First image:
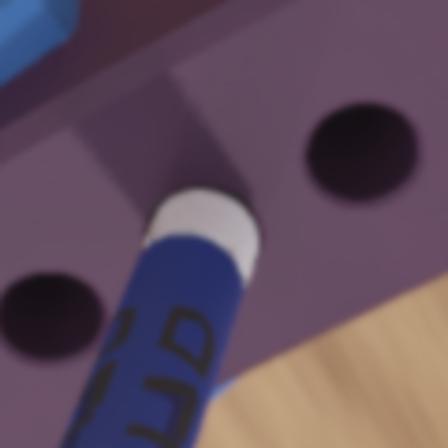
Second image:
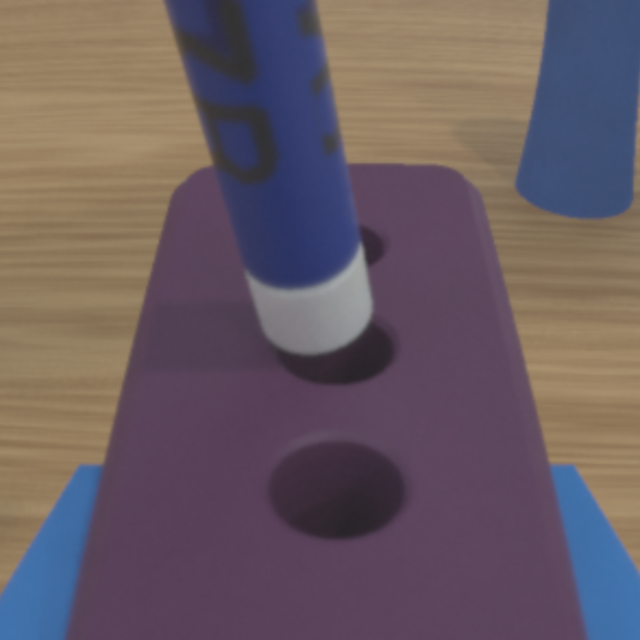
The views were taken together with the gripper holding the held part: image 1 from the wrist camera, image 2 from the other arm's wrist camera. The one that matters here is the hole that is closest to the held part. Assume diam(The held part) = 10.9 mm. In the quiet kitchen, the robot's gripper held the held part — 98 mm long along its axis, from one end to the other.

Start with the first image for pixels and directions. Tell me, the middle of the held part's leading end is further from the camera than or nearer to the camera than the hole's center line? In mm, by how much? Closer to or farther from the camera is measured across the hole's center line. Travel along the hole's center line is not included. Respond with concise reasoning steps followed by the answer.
The first image: leading end at [206, 233], hole at [202, 238]
The second image: leading end at [317, 317], hole at [335, 343]
Let g be the gap along the axis, d the offset away from the first image's camera, and s the offset to the right in the first image
s ≈ 0.4 mm
In the first image it looks -0.5 mm out along the axis: 0.53 g + 0.85 d = -0.5
In the second image it looks 2.6 mm out along the axis: 0.79 g - 0.23 d + 0.57 s = 2.6
Solving: g = 2.4 mm, d = -2.1 mm
So: 2.1 mm nearer
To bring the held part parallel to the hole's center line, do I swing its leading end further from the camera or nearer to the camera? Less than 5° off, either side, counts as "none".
none
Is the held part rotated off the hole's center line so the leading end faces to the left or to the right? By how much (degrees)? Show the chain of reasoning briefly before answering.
Leading end at [206, 233]
30 mm back along its center line: [146, 397]
If it were straight, that would be at [232, 410]
The difference has a component of 82.8 px to the left
At about 11.31 px/mm, that's 82.8 / 11.31 = 7.3 mm
Its rear end leans asin(7.3 / 30) = 14° that way, so its leading end points to the right
So: 14° right
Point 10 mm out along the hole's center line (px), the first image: [210, 291]
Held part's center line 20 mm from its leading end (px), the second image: [279, 159]
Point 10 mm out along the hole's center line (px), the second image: [335, 258]
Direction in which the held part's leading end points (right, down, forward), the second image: [0.15, 0.60, 0.78]
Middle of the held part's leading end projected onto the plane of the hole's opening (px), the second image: [317, 335]
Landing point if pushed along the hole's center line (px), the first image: [204, 221]
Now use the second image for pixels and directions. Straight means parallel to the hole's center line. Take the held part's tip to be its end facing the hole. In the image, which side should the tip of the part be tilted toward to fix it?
Left
